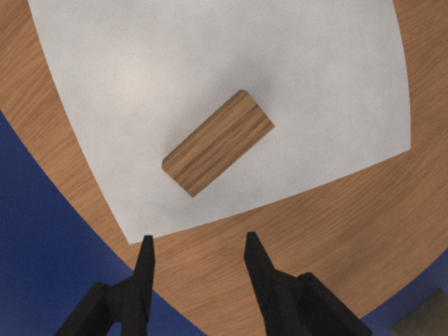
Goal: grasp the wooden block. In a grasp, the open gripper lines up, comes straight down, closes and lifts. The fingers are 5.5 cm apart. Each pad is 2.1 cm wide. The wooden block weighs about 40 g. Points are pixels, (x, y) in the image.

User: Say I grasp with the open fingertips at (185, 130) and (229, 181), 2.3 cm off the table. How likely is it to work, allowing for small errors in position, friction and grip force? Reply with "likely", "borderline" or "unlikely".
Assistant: unlikely
